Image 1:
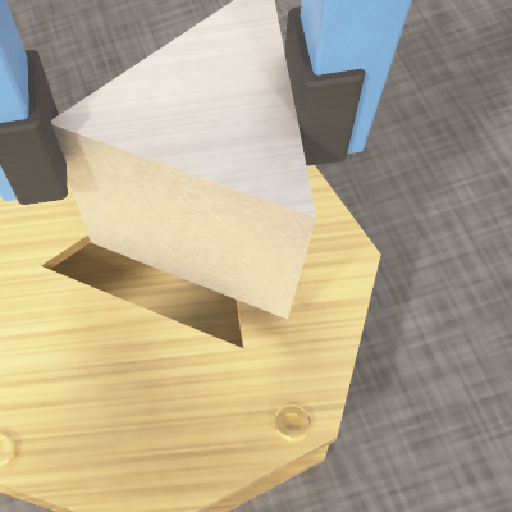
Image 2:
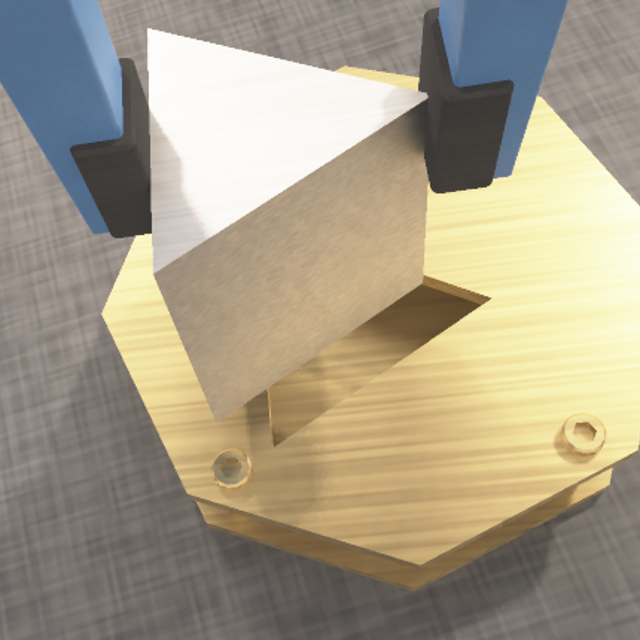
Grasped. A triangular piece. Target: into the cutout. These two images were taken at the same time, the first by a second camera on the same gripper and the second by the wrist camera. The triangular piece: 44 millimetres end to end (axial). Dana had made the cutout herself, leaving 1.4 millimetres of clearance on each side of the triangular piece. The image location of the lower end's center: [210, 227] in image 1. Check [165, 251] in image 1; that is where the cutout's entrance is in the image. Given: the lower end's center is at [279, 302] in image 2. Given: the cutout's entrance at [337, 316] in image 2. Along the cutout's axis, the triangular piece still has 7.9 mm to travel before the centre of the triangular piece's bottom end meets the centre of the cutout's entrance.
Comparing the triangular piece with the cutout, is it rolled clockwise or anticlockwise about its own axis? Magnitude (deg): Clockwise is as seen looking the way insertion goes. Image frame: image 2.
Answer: Anticlockwise, 1 deg
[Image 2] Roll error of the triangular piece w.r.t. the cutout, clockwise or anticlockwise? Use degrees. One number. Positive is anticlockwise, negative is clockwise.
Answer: 1
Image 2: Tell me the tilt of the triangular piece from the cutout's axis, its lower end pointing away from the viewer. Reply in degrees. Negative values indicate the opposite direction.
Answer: -3
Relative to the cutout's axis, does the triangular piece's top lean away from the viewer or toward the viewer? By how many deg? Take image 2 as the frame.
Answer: Away, 3 deg
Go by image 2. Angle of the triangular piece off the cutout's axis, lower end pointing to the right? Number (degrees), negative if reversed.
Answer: 1
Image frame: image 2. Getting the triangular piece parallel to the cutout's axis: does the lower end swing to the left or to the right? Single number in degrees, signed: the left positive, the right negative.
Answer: 1
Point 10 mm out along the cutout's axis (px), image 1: [161, 229]
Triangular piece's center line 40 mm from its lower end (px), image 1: [208, 117]
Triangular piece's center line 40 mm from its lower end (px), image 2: [246, 148]
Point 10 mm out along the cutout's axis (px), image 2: [335, 289]
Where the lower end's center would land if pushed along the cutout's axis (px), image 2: [283, 323]
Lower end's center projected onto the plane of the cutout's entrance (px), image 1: [211, 245]
